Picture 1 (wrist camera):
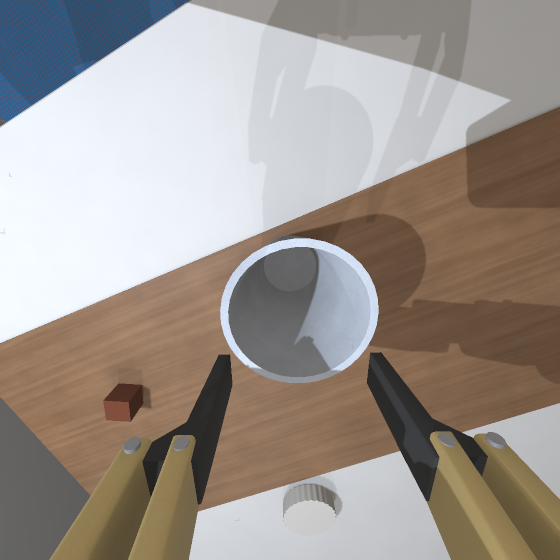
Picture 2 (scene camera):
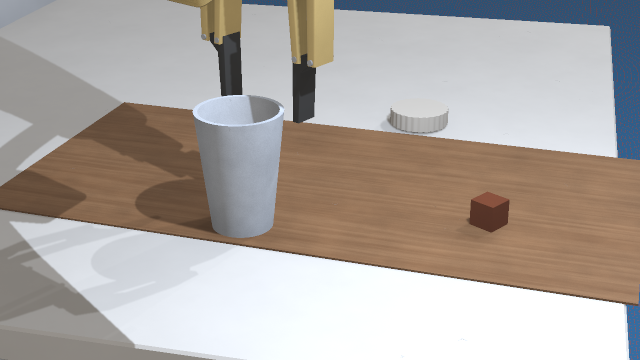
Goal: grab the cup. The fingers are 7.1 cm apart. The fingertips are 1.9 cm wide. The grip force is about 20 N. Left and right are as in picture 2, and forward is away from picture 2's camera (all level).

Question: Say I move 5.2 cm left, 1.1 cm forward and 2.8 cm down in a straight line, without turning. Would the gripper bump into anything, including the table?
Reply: Yes.
